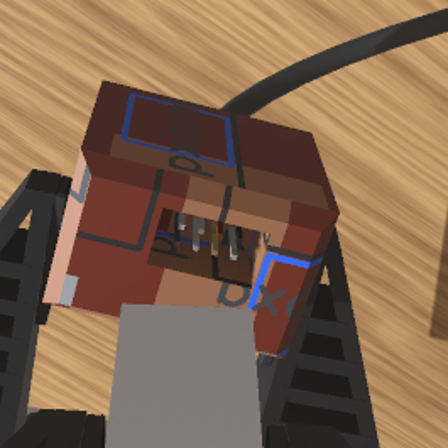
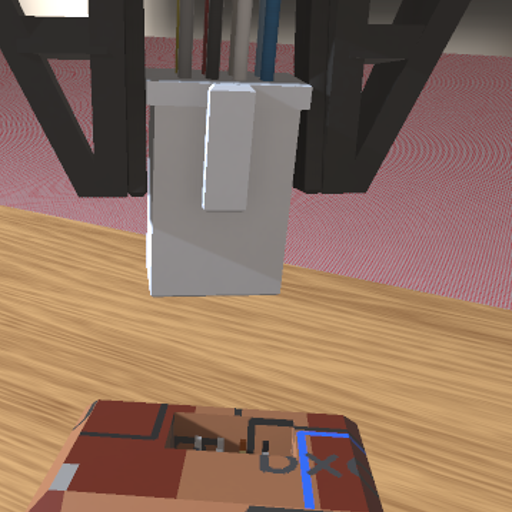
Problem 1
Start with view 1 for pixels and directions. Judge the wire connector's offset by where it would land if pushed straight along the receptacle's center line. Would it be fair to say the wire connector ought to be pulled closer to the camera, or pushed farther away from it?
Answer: pushed
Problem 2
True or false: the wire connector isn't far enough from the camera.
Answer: True
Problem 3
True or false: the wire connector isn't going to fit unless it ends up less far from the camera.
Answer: False
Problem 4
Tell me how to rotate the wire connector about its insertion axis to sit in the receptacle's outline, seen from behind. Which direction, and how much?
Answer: Clockwise, 13 degrees
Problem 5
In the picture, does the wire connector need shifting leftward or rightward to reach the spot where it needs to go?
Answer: It needs shifting rightward.
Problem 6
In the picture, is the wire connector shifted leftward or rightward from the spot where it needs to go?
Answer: It's shifted leftward.
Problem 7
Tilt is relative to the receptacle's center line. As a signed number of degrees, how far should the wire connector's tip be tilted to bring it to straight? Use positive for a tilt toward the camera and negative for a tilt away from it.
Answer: -11°
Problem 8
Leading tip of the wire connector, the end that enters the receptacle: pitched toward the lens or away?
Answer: Toward the lens
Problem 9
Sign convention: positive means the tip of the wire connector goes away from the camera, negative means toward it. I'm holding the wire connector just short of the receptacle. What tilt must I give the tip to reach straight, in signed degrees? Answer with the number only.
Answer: 11
